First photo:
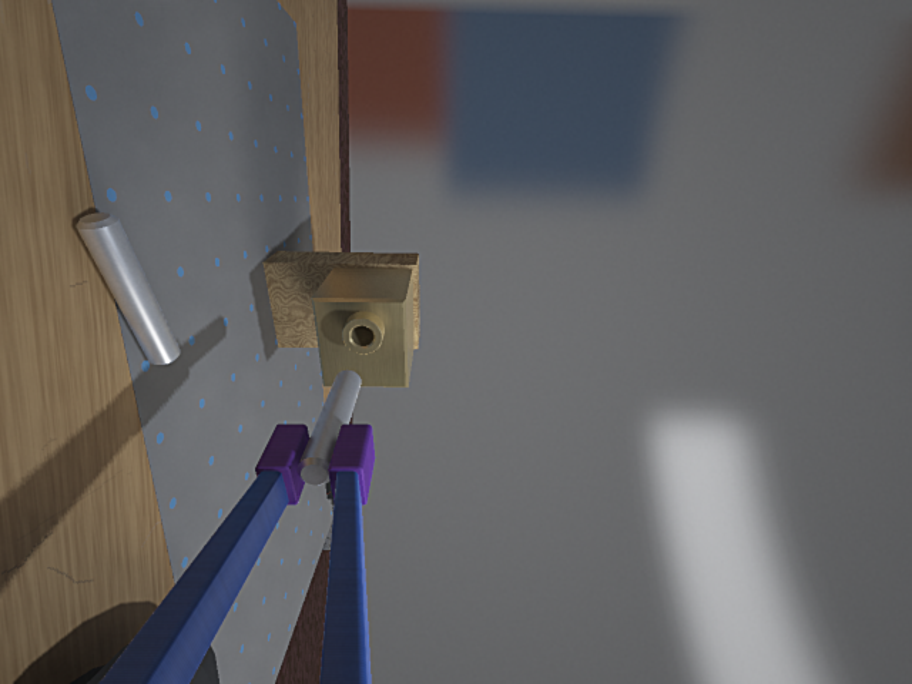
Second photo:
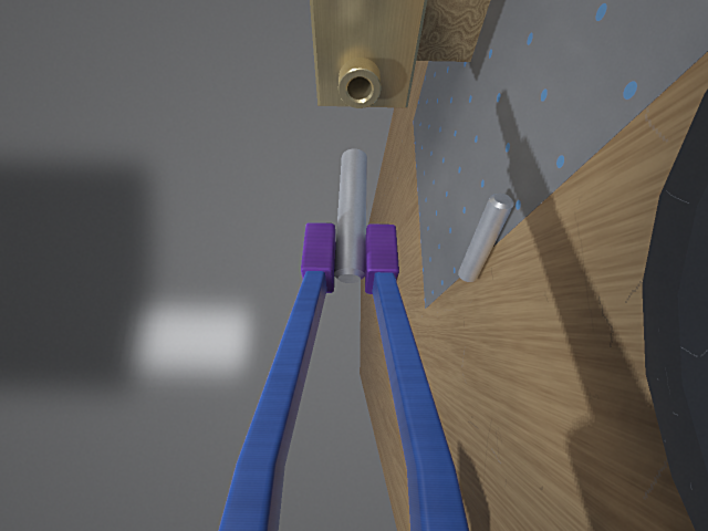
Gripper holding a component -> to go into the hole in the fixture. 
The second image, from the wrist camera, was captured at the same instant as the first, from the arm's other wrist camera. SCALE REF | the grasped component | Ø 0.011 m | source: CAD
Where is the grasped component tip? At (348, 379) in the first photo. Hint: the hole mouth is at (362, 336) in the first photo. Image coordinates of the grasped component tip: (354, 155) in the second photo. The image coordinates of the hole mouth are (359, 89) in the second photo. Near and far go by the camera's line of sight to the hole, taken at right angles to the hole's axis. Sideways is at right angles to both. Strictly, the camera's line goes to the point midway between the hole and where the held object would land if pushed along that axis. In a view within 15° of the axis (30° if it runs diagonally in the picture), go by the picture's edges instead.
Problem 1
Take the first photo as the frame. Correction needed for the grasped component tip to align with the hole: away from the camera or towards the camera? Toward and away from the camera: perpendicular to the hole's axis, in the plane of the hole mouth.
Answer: Away

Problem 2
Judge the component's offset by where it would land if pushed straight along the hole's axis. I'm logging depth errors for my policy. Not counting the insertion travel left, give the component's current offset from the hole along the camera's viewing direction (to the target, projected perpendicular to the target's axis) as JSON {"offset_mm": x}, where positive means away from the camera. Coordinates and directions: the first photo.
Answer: {"offset_mm": -2}

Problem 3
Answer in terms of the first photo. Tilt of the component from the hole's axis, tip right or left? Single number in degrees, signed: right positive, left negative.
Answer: 0

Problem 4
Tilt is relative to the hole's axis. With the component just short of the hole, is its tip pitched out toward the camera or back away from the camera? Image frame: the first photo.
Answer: Back away from the camera

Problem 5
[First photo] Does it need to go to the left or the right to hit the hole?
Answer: left

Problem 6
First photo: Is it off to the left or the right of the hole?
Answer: right
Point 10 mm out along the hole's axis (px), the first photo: (358, 346)
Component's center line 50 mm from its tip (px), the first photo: (319, 459)
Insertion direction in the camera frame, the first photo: [-0.01, -0.44, 0.90]
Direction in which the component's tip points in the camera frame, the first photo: [-0.03, -0.40, 0.92]
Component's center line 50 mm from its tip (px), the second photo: (350, 260)
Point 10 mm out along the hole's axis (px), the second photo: (359, 102)
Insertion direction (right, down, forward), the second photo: [0.01, -0.86, 0.51]
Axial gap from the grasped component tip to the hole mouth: 43 mm
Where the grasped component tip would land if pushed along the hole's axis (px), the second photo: (355, 93)
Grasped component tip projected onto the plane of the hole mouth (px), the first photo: (365, 333)

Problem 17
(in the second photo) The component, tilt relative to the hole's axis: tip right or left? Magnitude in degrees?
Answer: Right, 1°

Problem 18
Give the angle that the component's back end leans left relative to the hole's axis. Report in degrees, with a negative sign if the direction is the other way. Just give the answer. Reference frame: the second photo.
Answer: 1

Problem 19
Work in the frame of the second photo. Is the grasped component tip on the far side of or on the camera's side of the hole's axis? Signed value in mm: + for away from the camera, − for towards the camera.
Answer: 2

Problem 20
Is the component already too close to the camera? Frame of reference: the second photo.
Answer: No

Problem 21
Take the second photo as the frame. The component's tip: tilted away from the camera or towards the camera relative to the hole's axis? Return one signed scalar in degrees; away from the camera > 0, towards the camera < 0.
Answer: -3

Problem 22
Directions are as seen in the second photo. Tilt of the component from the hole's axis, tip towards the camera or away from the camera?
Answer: Towards
